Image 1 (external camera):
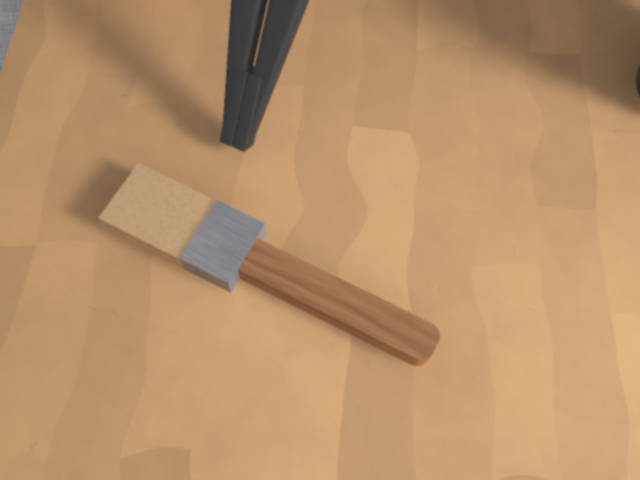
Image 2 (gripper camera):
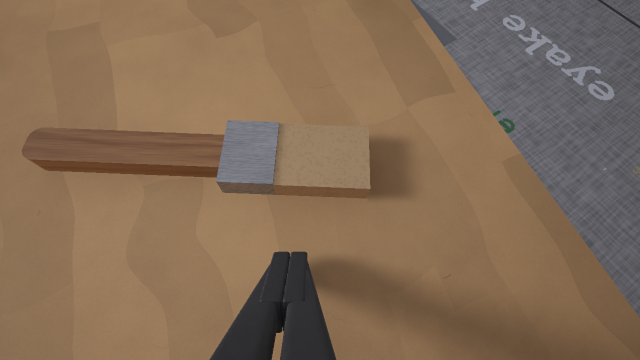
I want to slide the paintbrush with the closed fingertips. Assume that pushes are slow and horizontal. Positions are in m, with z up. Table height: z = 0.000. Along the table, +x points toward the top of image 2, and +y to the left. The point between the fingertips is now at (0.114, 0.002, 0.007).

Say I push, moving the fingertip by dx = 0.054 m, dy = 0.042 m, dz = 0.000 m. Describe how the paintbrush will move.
It slides along with almost no turn.

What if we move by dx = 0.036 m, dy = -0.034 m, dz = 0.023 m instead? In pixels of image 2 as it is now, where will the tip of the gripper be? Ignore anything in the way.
(370, 165)
